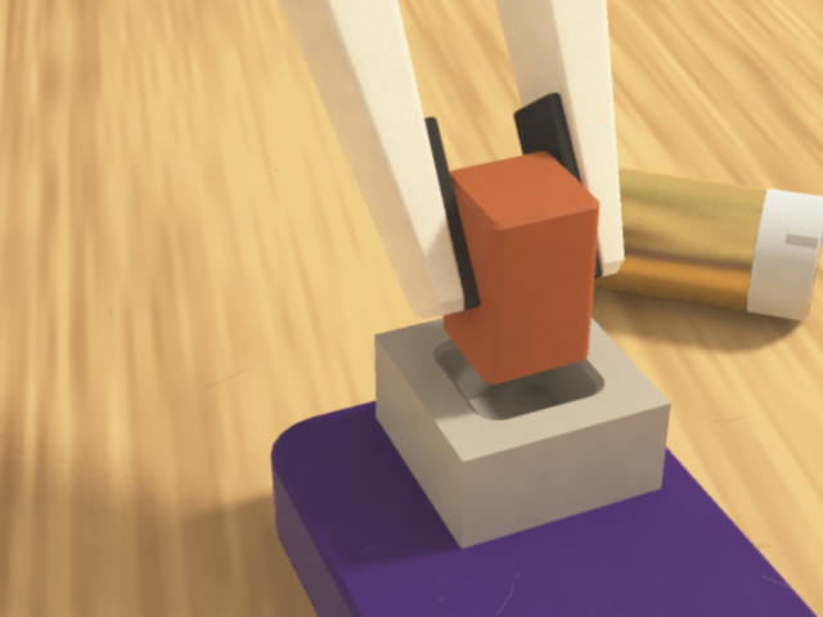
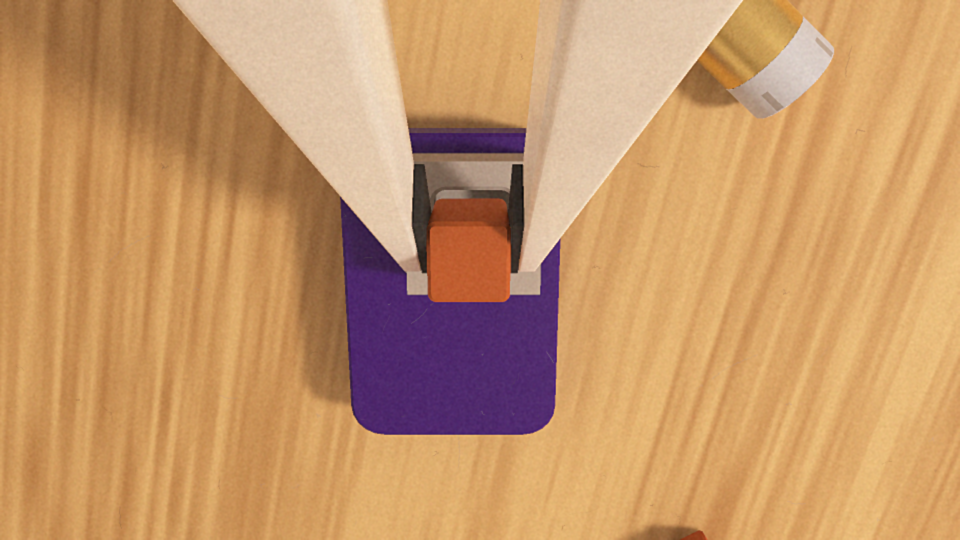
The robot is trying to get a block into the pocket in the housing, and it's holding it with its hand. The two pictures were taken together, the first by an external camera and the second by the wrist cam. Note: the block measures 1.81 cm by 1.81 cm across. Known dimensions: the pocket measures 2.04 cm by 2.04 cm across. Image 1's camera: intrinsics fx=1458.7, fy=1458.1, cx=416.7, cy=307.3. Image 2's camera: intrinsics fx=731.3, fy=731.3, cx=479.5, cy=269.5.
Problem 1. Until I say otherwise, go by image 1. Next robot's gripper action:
It's lined up and straight, so slide it straight in.
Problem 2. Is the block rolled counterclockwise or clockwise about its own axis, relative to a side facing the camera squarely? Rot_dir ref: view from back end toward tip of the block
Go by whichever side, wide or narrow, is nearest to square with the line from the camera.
counterclockwise
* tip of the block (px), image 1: (514, 344)
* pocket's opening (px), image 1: (517, 367)
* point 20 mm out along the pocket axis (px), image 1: (522, 261)
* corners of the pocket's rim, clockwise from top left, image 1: (433, 348), (545, 320), (605, 388), (487, 420)
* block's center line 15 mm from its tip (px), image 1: (517, 264)
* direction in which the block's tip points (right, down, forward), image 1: [0.00, 0.83, 0.56]
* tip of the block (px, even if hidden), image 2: (470, 233)
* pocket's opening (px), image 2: (473, 229)
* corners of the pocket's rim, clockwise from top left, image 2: (433, 190), (513, 190), (512, 267), (434, 267)
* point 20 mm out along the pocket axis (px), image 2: (472, 248)
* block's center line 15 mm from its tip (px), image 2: (469, 247)
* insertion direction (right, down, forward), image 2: [0.00, -0.27, 0.96]
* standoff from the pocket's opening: 4.7 mm
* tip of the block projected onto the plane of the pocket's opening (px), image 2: (470, 229)
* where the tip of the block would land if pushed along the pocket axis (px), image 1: (513, 368)
